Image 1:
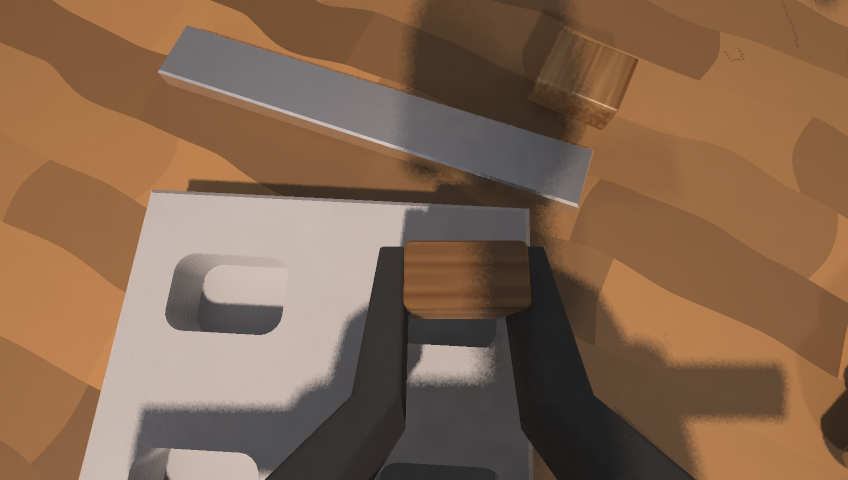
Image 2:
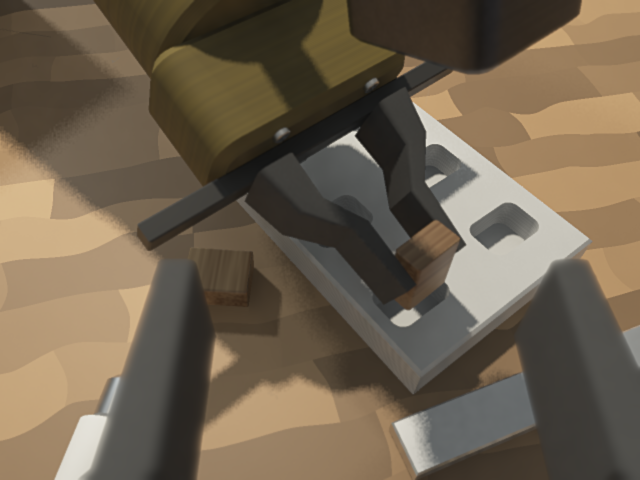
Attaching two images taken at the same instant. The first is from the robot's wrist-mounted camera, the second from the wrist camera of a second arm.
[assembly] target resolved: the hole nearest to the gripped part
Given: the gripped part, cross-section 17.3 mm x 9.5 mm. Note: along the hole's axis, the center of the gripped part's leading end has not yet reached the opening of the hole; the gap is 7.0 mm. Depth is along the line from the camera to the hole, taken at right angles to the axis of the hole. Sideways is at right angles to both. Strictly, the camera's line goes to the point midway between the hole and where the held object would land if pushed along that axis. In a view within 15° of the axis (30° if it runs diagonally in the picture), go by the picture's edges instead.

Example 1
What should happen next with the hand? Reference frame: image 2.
Turn the gripped part 3° clockwise, as seen from its upper end. Then guide it straight in.
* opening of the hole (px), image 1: [447, 304]
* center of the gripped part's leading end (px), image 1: [455, 293]
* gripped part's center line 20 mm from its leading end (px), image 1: [466, 275]
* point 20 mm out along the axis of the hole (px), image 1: [454, 289]
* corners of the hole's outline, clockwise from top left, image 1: [391, 263], [506, 269], [506, 348], [385, 342]
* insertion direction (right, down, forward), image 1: [0.00, 0.27, 0.96]
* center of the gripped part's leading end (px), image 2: [415, 286]
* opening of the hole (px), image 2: [411, 293]
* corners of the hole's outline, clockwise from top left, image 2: [366, 295], [420, 259], [455, 291], [401, 331]
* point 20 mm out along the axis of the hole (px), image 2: [423, 257]
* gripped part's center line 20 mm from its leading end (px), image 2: [427, 246]
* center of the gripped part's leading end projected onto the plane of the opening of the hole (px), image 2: [412, 298]
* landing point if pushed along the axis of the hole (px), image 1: [452, 298]
